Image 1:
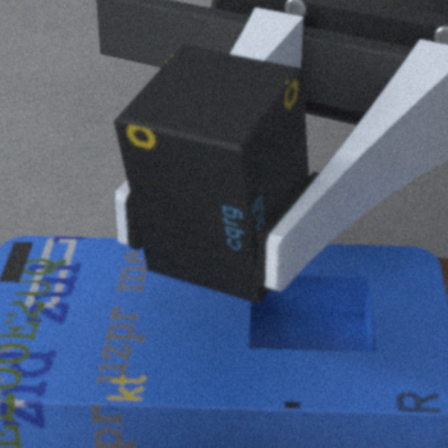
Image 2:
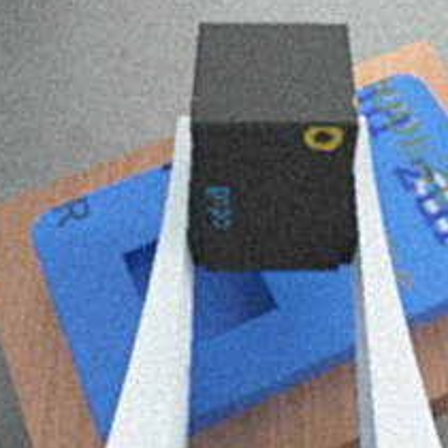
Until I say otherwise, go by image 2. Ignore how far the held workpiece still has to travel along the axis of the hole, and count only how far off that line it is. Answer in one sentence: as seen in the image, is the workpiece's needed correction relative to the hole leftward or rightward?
Its needed correction is leftward.
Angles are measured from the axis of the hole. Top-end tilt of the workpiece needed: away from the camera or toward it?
The top end needs tilting 12° toward the camera.
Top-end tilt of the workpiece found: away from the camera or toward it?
The top end is tilted 12° away from the camera.
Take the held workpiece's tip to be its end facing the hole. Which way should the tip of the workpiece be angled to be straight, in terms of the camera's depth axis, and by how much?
Away from the camera, 12°
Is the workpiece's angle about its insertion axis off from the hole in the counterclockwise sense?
No.
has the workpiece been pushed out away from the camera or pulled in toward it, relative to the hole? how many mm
pushed out away from the camera, 3.8 mm
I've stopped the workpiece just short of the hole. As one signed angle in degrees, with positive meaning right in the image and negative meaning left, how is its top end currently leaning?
2°
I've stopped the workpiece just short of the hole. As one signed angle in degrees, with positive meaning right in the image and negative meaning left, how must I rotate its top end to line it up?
-2°
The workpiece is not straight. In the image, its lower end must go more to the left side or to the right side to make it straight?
right
